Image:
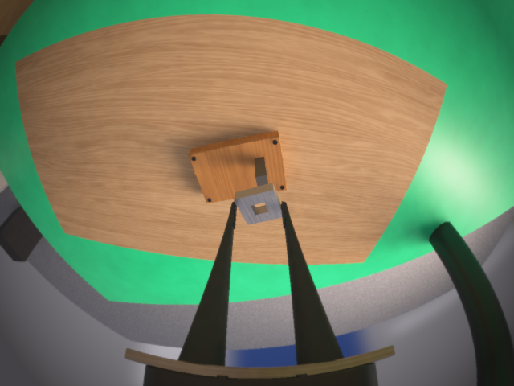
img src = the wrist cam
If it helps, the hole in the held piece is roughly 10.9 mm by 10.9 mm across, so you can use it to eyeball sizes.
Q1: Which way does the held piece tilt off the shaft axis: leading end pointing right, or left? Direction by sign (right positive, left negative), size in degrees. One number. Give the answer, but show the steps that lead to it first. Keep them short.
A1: Leading end at (259, 201)
10 mm back along its center line: (259, 210)
If it were straight, that would be at (260, 209)
The difference has a component of 0.4 px left
At about 1.33 px/mm, that's 0.4 / 1.33 = 0.3 mm
Its back end leans asin(0.3 / 10) = 2° that way, so its leading end points right
=> 2

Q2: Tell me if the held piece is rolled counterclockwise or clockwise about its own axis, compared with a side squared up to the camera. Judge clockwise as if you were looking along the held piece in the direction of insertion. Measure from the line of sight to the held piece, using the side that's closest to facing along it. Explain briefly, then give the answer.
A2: Across its leading end, its midline runs from (241, 205) to (278, 196)
Square to the camera, that would run from (240, 201) to (278, 200)
So it's rolled about 17° counterclockwise
=> counterclockwise

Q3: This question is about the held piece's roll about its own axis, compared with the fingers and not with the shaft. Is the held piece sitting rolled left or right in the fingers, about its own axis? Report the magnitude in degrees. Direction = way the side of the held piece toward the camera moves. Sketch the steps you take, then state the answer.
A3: Across its leading end, its midline runs from (241, 205) to (278, 196)
Square in the fingers, that would run from (240, 201) to (278, 201)
So it's rolled about 19° left
=> 19 degrees left

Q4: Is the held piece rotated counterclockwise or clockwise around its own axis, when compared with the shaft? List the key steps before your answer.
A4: Across its leading end, its midline runs from (241, 205) to (278, 196)
Matched to the shaft, that would run from (240, 203) to (278, 198)
So it's rolled about 8° counterclockwise
=> counterclockwise

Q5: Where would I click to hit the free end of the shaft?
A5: (262, 180)

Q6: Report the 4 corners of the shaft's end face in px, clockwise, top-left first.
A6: (255, 177), (266, 175), (268, 184), (257, 186)

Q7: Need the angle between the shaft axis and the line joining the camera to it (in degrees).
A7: 32

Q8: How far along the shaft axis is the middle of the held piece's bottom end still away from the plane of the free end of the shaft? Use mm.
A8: 29.4 mm

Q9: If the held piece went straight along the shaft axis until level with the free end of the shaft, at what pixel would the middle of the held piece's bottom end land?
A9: (258, 181)

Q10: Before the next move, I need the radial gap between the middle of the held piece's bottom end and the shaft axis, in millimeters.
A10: 3.4

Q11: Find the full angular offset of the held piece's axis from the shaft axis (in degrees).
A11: 7
